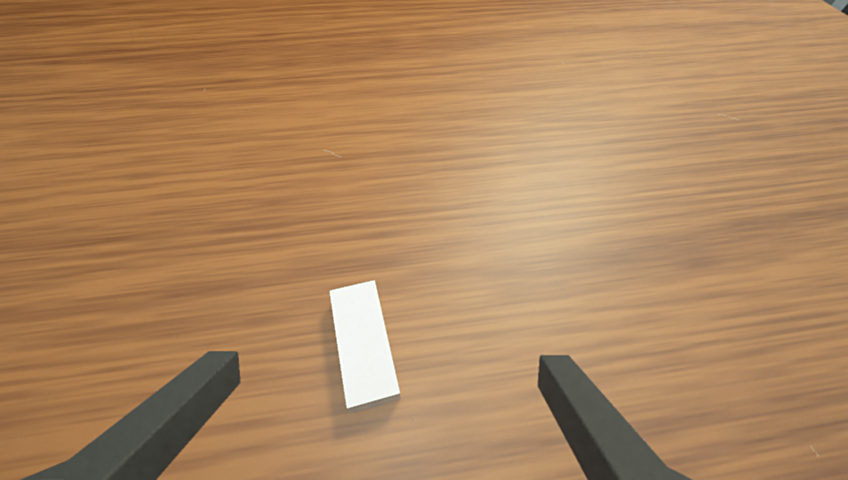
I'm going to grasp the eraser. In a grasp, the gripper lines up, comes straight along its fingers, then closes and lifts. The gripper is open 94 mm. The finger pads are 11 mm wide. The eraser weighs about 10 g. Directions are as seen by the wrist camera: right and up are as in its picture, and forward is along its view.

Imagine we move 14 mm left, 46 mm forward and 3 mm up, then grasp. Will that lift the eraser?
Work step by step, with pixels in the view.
Open fingertips: [259, 324] and [473, 327]
Their height above the table: 14 mm
Way in: clear.
The fingers overlap it by 2 mm from their tips.
Width at the pads: 22 mm
Once gripped, the pads press on it about 20° from head-on.
Weight: about 10 g
Center of mass: [363, 342]
The pads can hold that.
Answer: Yes.
